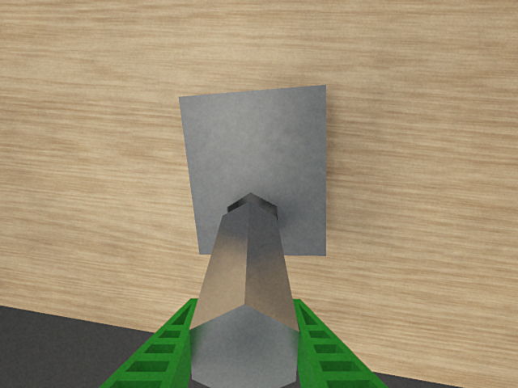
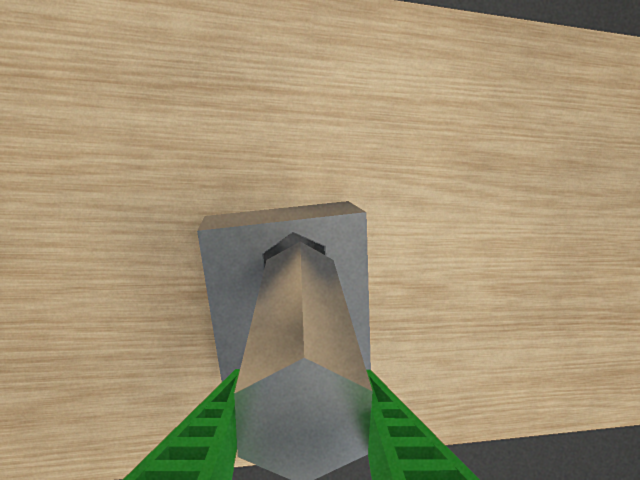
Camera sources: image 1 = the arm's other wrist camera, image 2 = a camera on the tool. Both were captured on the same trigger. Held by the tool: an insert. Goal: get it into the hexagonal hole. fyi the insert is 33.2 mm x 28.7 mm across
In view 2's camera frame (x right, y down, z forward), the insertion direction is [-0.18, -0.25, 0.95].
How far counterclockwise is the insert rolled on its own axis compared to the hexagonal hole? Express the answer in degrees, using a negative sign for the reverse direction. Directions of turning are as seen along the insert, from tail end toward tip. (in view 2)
-5
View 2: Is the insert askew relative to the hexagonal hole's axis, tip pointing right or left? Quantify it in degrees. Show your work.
Tip at [300, 278]
50 mm back along its center line: [301, 344]
If it were straight, that would be at [324, 341]
The difference has a component of 22.3 px left
At about 3.37 px/mm, that's 22.3 / 3.37 = 6.6 mm
Its tail end leans asin(6.6 / 50) = 8° that way, so its tip points right
Final answer: Right, 8 deg
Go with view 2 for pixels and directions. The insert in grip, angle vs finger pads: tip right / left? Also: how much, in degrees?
Left, 1 deg
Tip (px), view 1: [249, 230]
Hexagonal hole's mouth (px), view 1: [252, 220]
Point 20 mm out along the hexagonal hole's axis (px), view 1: [247, 235]
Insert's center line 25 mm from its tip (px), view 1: [248, 253]
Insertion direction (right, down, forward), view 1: [0.15, -0.28, 0.95]
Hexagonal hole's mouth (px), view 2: [295, 267]
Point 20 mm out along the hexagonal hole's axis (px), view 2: [302, 283]
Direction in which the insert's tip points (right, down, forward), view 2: [-0.04, -0.26, 0.96]
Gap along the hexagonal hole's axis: 13.7 mm
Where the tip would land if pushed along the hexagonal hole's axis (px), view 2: [295, 267]
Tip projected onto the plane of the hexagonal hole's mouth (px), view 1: [252, 220]
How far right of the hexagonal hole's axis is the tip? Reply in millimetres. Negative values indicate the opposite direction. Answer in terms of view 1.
0.0
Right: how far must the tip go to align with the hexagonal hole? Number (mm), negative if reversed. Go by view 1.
0.0
